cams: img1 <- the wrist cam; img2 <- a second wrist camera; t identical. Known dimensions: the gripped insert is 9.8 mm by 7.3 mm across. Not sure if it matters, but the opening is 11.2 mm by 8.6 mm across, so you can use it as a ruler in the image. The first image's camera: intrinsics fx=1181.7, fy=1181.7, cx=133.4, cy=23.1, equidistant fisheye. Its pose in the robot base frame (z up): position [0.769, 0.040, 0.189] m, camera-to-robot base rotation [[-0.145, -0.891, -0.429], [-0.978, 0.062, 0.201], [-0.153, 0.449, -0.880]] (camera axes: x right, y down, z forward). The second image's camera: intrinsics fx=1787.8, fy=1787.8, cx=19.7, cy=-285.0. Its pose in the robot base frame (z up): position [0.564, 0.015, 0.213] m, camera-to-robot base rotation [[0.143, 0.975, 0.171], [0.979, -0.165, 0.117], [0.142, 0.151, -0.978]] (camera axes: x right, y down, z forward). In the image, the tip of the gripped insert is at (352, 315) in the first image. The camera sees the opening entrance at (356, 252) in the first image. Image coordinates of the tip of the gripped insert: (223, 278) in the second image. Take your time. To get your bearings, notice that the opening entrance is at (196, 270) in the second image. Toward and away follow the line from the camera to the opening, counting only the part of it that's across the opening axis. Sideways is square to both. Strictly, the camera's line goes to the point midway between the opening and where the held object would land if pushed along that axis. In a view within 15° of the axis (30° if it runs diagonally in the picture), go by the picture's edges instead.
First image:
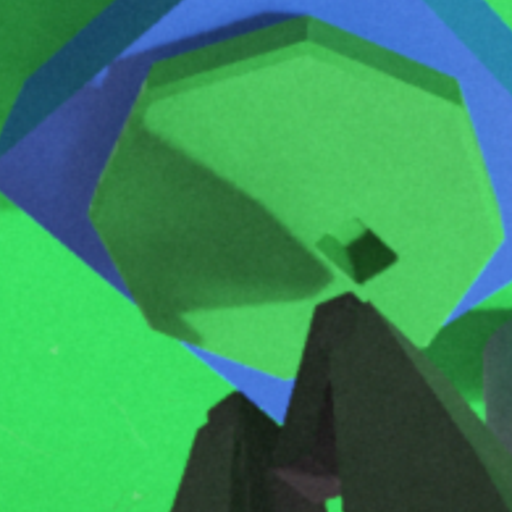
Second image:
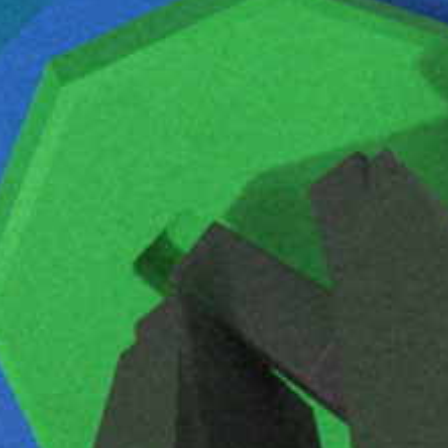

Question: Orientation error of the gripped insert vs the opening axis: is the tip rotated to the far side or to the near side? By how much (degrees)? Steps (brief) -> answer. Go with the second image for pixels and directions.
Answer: Tip at (223, 278)
20 mm back along its center line: (315, 342)
If it were straight, that would be at (281, 384)
The difference has a component of 16.5 px to the near side
At about 10.34 px/mm, that's 16.5 / 10.34 = 1.6 mm
Its rear end leans asin(1.6 / 20) = 5° that way, so its tip points to the far side
=> 5° to the far side

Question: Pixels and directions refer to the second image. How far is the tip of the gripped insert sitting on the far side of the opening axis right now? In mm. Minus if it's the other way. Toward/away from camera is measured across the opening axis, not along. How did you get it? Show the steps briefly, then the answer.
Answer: The second image: tip at (223, 278), opening at (196, 270)
The first image: tip at (352, 315), opening at (356, 252)
Let g be the gap along the axis, d the offset away from the second image's camera, and s the offset to the right in the second image
s ≈ 2.0 mm
In the second image it looks 1.9 mm out along the axis: 0.49 g + 0.87 d - 0.01 s = 1.9
In the first image it looks 9.5 mm out along the axis: 0.61 g - 0.74 d + 0.29 s = 9.5
Solving: g = 10.3 mm, d = -3.6 mm
=> -3.6

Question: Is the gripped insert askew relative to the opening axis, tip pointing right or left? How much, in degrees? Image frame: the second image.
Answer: 13° left
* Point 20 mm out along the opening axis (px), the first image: (356, 337)
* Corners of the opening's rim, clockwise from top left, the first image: (311, 245), (354, 215), (400, 259), (358, 287)
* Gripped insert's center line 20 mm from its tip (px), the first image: (326, 421)
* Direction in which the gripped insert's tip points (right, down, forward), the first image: [0.30, -0.58, 0.76]
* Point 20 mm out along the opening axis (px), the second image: (247, 367)
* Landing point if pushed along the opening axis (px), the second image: (197, 232)
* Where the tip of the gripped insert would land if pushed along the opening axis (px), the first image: (352, 272)

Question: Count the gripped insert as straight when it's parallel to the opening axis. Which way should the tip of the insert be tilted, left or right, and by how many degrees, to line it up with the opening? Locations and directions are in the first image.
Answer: Left, 10 degrees

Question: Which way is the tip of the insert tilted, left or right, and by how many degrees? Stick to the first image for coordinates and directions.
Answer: Right, 10 degrees
